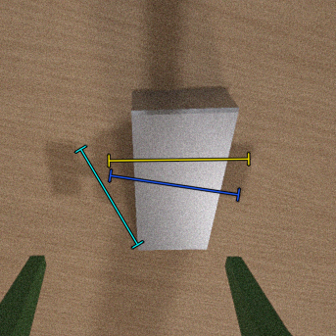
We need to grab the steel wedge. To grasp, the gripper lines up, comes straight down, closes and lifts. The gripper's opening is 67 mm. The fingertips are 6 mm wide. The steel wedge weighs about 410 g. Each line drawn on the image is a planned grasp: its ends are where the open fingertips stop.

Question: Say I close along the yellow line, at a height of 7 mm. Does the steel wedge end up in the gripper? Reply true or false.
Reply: true
